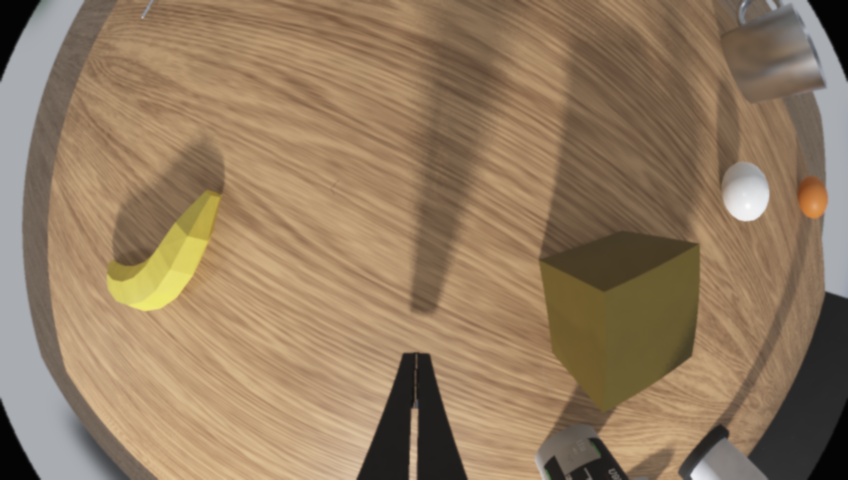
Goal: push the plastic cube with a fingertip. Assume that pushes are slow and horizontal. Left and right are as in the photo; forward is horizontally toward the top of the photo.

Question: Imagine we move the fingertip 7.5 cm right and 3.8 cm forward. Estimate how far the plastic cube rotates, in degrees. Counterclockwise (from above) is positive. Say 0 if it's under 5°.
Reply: -16
